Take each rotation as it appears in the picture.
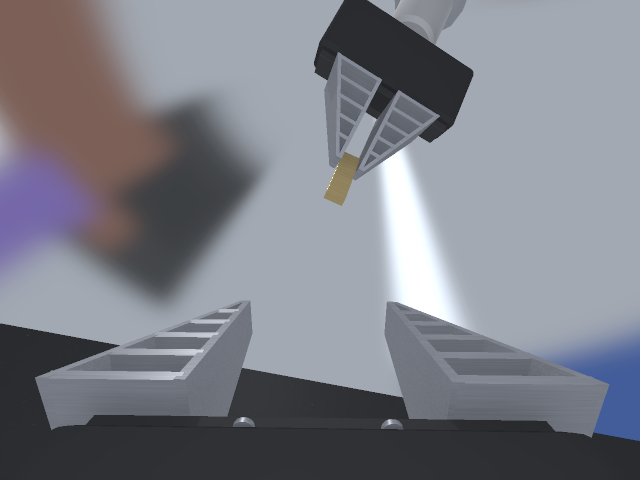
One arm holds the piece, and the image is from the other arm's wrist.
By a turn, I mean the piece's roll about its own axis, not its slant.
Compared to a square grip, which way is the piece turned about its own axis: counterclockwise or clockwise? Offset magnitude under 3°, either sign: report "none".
Counterclockwise
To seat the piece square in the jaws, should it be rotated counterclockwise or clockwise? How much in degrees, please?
Clockwise, 6.4°
